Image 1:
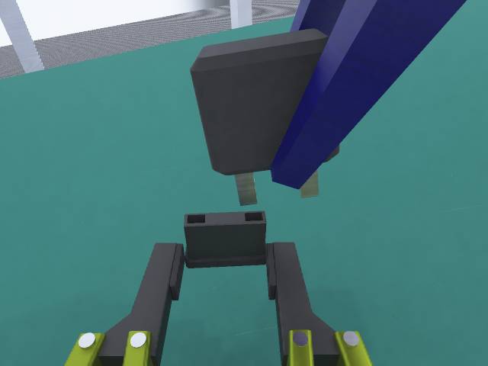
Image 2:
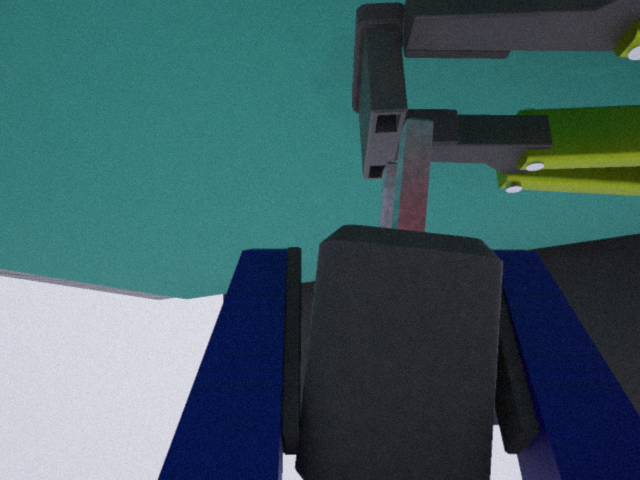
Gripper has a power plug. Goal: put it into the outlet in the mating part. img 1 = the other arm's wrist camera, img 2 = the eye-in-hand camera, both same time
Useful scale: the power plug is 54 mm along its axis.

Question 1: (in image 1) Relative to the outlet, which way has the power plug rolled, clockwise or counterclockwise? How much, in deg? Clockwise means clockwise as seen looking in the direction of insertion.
Clockwise, 3°

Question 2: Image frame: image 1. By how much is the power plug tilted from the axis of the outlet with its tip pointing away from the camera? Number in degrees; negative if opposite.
-8

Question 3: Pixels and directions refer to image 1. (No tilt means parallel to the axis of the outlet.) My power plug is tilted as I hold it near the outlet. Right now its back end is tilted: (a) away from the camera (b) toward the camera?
a

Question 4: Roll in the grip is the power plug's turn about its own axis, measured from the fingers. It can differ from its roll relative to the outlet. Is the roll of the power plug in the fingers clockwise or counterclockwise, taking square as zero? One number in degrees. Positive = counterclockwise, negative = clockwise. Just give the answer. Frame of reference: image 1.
0

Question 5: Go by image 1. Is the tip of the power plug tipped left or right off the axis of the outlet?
Right
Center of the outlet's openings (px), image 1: (225, 217)
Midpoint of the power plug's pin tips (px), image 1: (278, 198)
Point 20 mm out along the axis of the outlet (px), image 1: (223, 176)
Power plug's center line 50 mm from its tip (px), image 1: (261, 56)
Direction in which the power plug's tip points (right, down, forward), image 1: [0.15, 0.85, 0.50]
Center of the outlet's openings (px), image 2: (382, 149)
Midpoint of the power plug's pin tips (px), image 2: (404, 148)
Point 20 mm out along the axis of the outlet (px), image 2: (389, 238)
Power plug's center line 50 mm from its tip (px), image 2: (378, 445)
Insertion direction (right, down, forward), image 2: [-0.04, -0.95, 0.30]
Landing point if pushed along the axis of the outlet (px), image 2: (399, 98)
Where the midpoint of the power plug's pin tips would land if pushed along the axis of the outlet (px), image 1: (277, 218)

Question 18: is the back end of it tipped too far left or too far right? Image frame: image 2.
left

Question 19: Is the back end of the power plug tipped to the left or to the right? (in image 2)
left

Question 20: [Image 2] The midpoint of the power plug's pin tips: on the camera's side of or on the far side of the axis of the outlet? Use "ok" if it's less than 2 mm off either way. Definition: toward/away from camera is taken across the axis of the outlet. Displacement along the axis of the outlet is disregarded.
Camera's side
